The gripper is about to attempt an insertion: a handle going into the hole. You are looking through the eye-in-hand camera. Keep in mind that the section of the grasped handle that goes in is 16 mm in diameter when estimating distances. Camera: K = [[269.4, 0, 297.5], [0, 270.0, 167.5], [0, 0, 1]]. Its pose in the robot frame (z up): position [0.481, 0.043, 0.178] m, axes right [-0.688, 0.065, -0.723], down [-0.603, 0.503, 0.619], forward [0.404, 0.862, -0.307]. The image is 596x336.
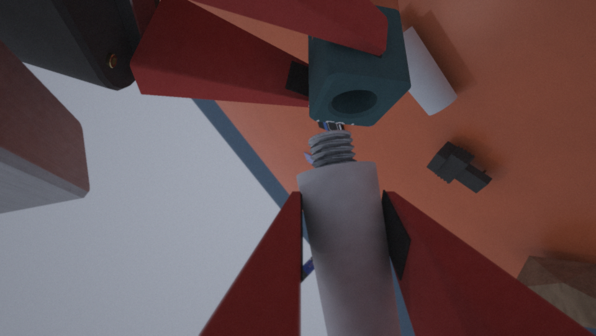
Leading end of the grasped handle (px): (329, 136)
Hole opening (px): (354, 105)
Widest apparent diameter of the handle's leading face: 41 px
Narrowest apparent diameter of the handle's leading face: 11 px
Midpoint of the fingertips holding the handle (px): (341, 207)
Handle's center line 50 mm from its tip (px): (355, 284)
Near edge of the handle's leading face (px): (328, 130)
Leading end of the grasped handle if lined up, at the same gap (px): (356, 137)
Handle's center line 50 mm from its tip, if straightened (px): (335, 290)
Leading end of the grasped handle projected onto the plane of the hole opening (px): (328, 105)
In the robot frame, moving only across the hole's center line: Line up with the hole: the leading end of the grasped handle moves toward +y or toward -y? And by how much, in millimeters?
+y, 1 mm
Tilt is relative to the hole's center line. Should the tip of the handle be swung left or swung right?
It should be swung right.
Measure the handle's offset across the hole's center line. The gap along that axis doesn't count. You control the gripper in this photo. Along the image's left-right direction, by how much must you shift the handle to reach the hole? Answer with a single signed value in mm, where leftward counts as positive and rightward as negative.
-10 mm
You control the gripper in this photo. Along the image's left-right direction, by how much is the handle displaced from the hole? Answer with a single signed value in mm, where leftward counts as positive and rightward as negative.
+10 mm
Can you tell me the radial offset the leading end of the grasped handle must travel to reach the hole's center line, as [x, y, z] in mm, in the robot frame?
[-6.7, 0.8, -7.0]
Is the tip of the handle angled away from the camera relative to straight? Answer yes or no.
no
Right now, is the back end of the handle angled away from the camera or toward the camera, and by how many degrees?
Away from the camera, 10 degrees
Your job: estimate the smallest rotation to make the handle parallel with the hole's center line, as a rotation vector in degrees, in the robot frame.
[7, 8, 5]
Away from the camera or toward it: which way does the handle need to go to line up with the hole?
away
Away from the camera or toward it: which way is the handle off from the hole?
toward
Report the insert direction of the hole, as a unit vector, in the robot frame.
[0.70, -0.20, -0.69]
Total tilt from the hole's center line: 12°
